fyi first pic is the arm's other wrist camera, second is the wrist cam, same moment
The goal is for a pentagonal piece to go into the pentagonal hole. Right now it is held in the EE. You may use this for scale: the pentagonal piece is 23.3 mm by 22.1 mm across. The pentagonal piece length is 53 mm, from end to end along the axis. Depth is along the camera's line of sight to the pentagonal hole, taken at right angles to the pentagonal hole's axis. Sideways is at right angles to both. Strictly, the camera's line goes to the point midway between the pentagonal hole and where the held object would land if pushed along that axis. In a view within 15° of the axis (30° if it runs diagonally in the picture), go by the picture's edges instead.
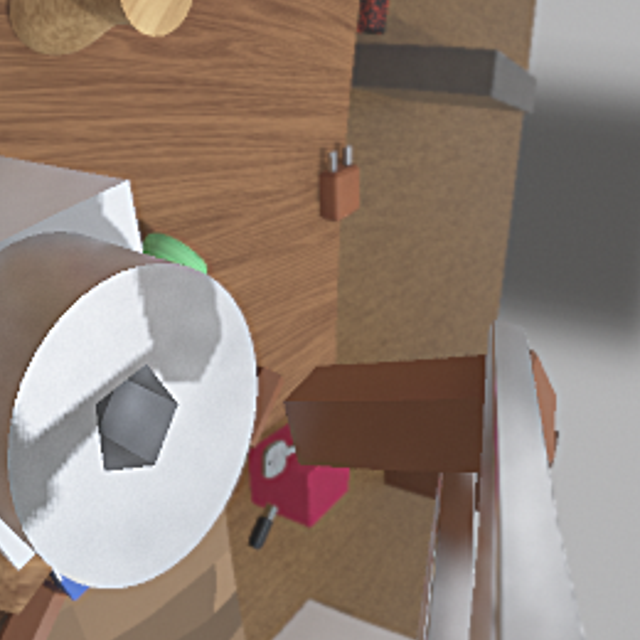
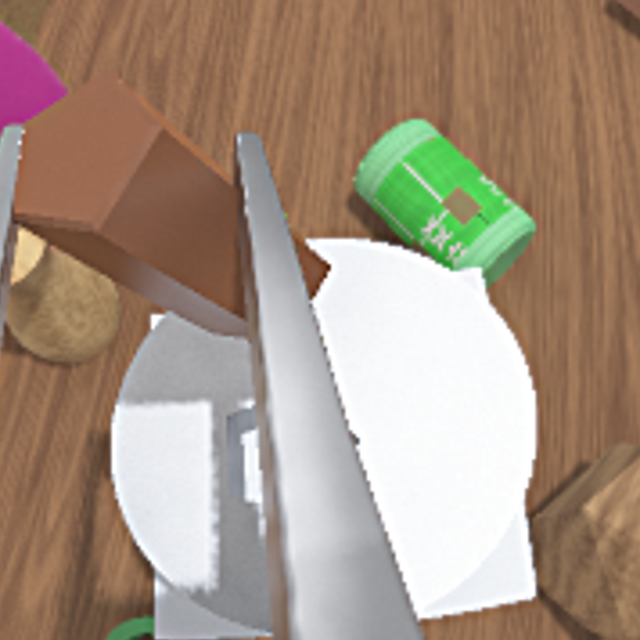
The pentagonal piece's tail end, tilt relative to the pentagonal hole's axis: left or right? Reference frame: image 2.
left

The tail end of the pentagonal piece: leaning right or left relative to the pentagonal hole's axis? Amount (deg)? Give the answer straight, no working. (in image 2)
left, 19 degrees

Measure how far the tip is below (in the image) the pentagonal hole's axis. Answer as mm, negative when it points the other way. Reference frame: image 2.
-23.1

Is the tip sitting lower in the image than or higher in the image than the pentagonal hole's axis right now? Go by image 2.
higher
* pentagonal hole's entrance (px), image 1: [136, 422]
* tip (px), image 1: [315, 418]
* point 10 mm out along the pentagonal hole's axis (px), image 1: [165, 438]
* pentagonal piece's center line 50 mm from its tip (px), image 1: [526, 415]
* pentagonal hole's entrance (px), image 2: [287, 450]
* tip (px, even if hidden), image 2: [266, 285]
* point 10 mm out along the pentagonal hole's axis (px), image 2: [281, 442]
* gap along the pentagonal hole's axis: 36.0 mm
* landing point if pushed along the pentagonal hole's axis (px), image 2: [287, 341]
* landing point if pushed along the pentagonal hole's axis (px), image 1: [199, 375]

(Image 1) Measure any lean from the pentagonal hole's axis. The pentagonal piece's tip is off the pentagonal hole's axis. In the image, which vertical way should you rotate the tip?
Up
